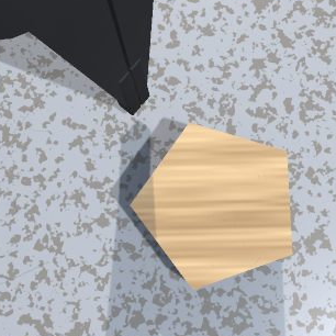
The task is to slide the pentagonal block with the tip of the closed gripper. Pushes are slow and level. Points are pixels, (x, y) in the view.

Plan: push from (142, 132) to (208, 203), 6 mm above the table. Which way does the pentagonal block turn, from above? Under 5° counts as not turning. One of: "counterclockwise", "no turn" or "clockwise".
no turn
